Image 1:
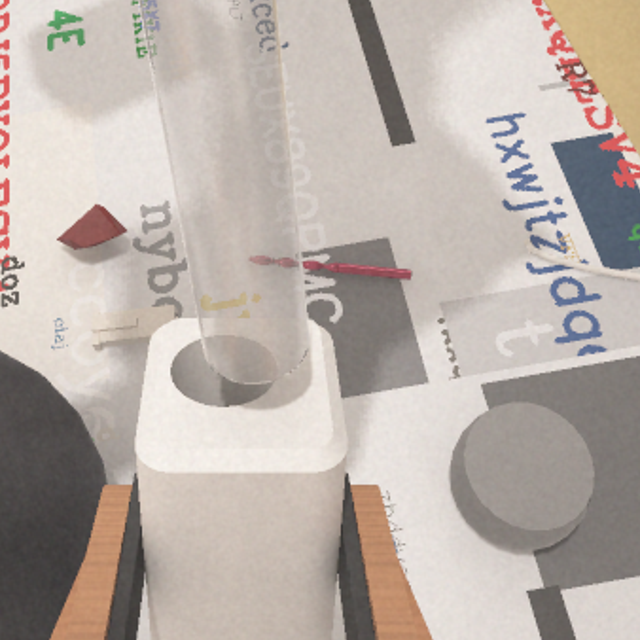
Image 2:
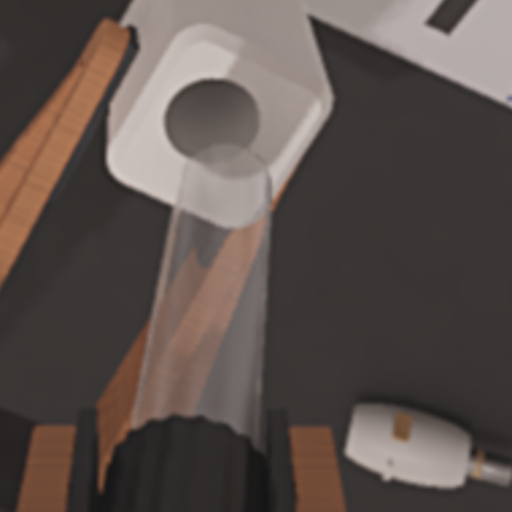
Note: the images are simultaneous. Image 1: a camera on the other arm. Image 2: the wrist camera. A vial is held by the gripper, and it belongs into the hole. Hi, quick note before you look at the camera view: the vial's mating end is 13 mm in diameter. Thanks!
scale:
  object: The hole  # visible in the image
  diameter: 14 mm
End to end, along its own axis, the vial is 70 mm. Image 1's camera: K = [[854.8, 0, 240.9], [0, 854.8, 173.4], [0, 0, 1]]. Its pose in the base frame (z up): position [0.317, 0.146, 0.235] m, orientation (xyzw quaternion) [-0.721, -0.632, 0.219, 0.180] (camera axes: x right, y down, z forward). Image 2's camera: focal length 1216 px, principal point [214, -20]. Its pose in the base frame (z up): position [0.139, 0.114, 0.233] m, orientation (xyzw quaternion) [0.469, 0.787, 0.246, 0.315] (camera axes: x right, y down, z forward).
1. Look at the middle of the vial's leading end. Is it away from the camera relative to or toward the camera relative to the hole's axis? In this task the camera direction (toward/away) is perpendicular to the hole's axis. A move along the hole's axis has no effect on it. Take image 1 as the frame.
toward
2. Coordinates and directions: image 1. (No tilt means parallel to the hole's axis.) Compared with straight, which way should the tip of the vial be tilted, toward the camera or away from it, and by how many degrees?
Toward the camera, 4°
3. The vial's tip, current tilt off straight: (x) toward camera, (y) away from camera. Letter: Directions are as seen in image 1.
y
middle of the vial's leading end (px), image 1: [257, 349]
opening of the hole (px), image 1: [223, 368]
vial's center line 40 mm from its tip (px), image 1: [214, 47]
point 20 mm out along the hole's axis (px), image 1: [222, 239]
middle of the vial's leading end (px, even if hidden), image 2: [226, 181]
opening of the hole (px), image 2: [211, 121]
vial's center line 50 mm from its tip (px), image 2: [193, 438]
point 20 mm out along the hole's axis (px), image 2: [220, 196]
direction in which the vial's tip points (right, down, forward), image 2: [0.07, -0.37, 0.93]
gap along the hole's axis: 6.8 mm
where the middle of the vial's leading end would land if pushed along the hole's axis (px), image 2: [223, 156]
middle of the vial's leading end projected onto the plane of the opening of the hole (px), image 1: [256, 391]
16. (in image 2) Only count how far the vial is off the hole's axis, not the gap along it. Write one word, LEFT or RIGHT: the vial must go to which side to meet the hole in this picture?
LEFT
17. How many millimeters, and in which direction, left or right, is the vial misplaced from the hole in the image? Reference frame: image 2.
1.0 mm, right
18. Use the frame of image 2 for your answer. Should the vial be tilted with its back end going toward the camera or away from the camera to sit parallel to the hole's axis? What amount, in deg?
away, 1 degree
